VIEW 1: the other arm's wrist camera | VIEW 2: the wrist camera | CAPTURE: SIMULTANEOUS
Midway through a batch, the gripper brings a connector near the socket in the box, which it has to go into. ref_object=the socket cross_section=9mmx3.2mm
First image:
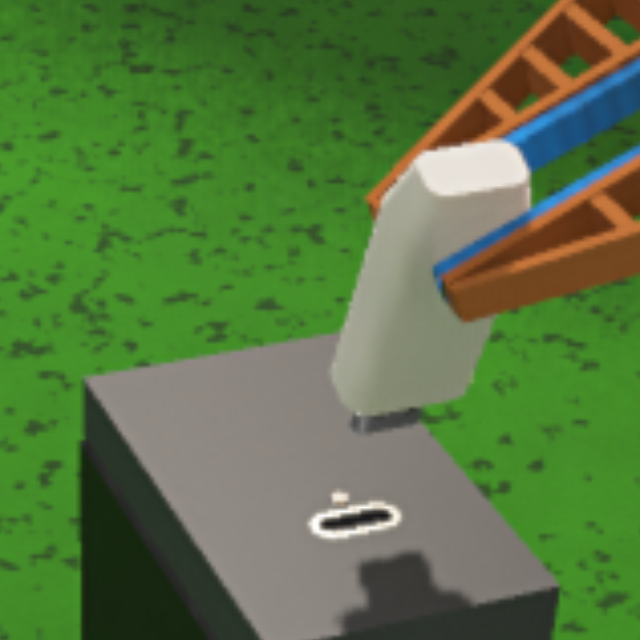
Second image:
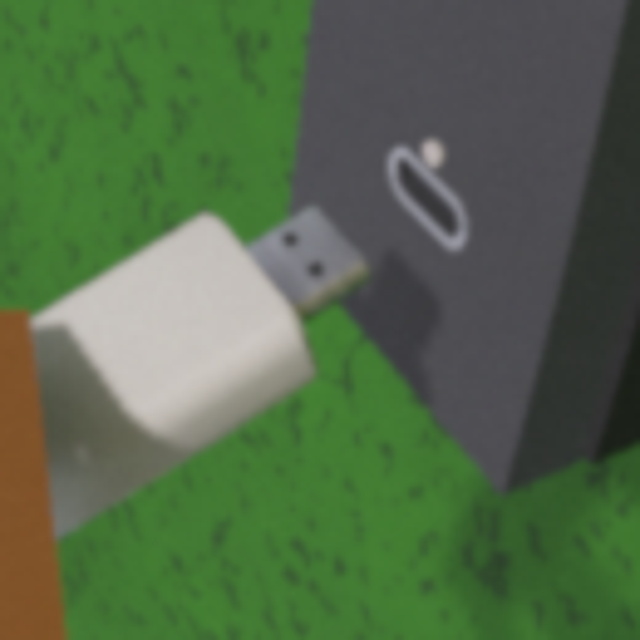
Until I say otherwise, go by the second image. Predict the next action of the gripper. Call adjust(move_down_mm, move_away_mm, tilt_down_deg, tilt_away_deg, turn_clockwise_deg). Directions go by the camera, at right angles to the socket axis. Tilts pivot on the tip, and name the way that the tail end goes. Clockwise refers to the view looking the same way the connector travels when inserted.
adjust(-1.1, 4.4, -14, -16, 0)
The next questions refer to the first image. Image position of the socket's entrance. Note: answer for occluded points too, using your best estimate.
(355, 520)
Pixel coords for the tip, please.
(384, 422)
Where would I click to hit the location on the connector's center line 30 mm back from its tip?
(449, 234)
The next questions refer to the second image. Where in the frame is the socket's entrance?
(427, 197)
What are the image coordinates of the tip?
(344, 240)
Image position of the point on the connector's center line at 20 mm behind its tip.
(113, 384)
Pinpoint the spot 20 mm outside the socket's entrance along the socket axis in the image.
(206, 268)
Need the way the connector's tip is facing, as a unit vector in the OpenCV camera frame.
[0.86, -0.51, 0.08]
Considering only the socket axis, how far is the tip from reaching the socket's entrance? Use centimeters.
1.06 cm
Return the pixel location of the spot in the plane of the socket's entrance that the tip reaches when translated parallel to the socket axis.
(459, 202)
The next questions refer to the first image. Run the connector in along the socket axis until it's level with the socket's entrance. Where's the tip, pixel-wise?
(377, 503)
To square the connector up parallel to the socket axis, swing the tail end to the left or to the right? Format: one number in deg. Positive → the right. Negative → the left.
-9
